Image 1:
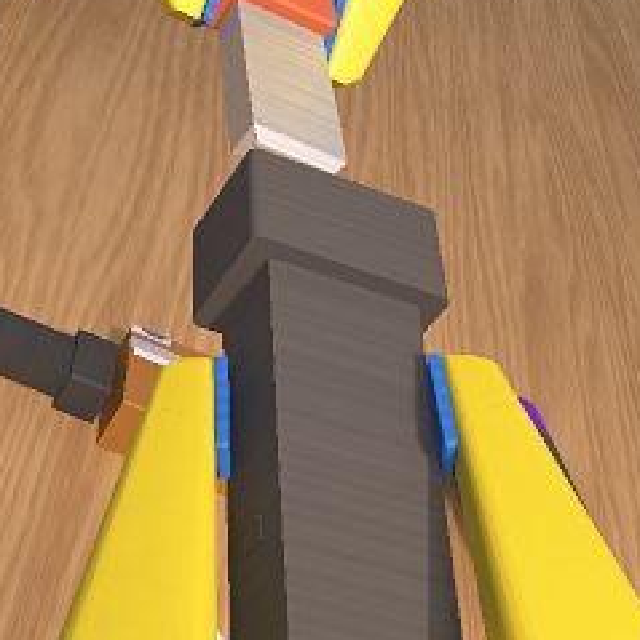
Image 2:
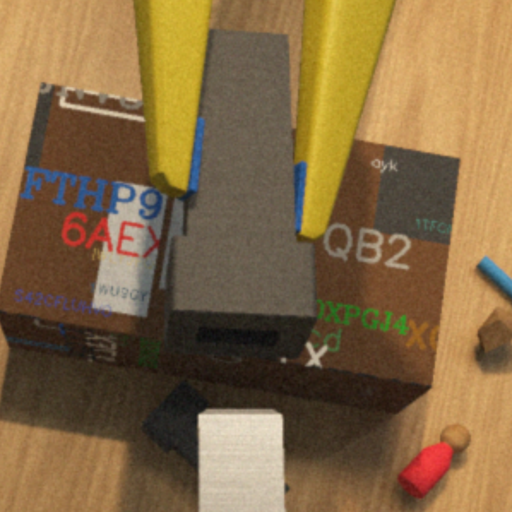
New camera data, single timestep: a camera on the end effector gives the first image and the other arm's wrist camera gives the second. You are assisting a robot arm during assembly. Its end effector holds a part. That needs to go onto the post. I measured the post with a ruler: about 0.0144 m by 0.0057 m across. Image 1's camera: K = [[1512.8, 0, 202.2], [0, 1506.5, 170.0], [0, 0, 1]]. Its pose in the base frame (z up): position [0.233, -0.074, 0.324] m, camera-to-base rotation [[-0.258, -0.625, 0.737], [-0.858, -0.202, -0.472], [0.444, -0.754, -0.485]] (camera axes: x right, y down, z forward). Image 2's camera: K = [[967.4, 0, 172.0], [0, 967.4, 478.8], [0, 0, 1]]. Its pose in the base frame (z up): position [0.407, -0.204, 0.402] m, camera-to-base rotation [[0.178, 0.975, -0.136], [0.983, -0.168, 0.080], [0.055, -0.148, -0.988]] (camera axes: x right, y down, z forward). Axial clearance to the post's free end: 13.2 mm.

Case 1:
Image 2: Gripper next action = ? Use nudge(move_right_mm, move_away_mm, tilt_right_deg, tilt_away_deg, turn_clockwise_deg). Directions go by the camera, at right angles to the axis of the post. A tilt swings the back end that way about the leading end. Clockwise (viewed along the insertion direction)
nudge(0.0, 2.5, -1, -4, 4)
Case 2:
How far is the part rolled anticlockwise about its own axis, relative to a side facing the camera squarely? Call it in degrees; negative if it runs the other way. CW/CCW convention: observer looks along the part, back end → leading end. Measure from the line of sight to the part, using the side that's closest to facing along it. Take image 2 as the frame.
+8
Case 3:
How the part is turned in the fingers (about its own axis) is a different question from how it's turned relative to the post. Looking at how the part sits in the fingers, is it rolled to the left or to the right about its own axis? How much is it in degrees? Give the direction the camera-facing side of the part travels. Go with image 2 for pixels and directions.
27 deg left
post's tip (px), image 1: (290, 165)
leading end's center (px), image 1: (313, 221)
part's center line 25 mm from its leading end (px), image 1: (325, 383)
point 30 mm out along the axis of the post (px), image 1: (316, 333)
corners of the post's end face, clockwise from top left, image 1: (258, 142), (333, 173), (321, 188), (246, 157)
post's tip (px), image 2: (239, 411)
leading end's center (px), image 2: (237, 336)
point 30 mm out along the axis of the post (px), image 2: (236, 256)
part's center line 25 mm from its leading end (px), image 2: (237, 215)
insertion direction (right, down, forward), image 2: [0.00, 0.97, -0.24]
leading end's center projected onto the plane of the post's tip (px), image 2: (239, 407)
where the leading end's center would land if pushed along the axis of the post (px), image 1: (301, 153)
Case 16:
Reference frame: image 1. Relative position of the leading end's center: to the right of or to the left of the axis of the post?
right
